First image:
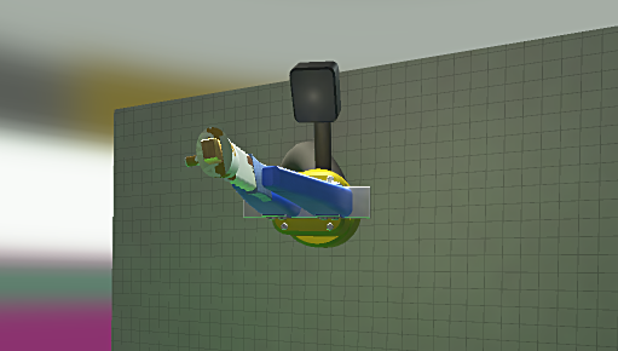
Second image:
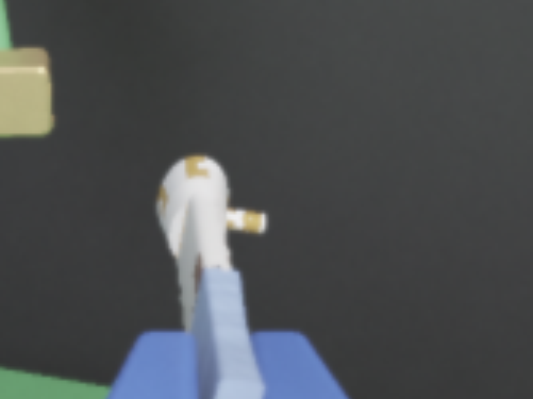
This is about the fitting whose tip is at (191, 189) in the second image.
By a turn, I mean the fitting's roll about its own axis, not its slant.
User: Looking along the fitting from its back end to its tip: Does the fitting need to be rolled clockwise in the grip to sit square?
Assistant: No

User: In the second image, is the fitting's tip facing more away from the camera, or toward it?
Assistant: Away

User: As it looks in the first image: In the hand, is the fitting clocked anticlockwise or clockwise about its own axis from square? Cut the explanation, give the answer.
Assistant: Anticlockwise
